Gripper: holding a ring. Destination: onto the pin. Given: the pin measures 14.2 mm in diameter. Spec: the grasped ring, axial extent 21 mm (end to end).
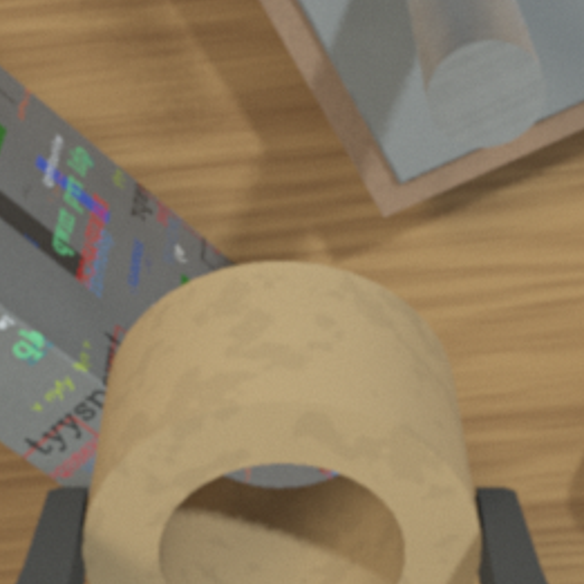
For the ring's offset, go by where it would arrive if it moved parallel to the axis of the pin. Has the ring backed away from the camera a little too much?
Yes

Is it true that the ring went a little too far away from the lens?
Yes

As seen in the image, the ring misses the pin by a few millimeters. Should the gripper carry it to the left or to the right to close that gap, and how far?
To the right, 26.5 mm

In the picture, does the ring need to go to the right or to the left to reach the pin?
It needs to go to the right.
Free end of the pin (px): [486, 95]
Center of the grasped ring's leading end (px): [281, 406]
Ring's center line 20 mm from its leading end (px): [282, 545]
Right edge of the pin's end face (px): [545, 87]
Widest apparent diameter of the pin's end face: 120 px
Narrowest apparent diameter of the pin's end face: 105 px
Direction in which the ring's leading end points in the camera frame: [0.00, -0.56, 0.83]
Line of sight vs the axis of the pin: 27 degrees
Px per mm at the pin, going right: 8.5
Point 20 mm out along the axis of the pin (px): [508, 177]
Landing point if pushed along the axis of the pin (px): [280, 204]
